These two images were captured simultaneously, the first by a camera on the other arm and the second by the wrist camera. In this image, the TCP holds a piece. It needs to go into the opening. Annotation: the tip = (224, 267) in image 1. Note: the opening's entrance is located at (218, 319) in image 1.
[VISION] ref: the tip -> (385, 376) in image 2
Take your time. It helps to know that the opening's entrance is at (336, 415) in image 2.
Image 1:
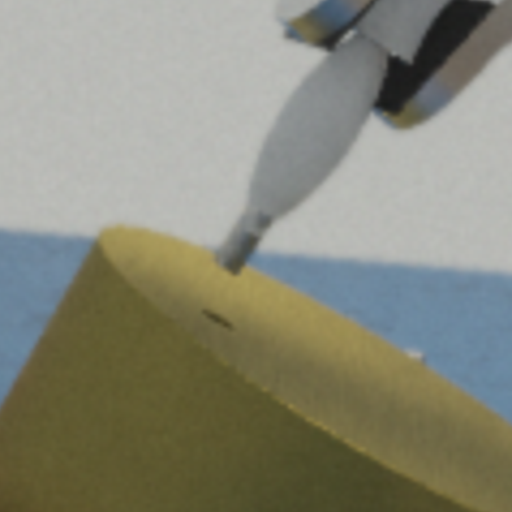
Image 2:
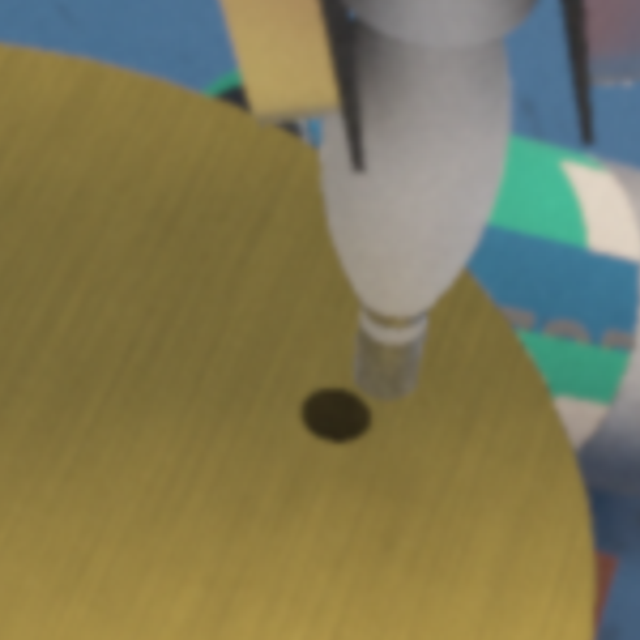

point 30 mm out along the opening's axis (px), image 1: (337, 118)
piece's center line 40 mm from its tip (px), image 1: (399, 2)
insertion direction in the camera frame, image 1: [-0.47, 0.85, 0.24]
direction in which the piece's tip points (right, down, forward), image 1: [-0.52, 0.83, 0.19]
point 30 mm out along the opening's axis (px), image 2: (402, 75)
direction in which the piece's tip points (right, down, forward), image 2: [-0.19, 0.58, 0.79]
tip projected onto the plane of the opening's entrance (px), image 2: (372, 437)
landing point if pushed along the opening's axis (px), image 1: (200, 308)
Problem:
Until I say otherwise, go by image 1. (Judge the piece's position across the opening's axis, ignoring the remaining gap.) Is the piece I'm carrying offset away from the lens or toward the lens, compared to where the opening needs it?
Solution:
It's offset away from the lens.
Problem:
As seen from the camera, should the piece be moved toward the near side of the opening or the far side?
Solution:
near
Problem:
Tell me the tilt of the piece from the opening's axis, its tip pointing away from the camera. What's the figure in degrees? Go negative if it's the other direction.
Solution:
-3.0
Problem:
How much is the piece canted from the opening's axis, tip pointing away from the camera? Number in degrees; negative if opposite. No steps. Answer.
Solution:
-3.0
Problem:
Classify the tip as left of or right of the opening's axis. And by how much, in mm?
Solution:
left, 3 mm
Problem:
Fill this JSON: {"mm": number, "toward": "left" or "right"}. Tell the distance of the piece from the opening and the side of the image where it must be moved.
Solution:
{"mm": 3, "toward": "right"}
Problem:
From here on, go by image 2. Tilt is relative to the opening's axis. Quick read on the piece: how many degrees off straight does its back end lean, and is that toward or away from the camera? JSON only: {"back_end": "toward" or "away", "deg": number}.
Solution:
{"back_end": "toward", "deg": 2.6}
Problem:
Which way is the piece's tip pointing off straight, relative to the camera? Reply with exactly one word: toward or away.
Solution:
away
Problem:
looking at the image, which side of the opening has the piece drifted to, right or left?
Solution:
right
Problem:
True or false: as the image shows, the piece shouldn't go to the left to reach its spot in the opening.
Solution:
False
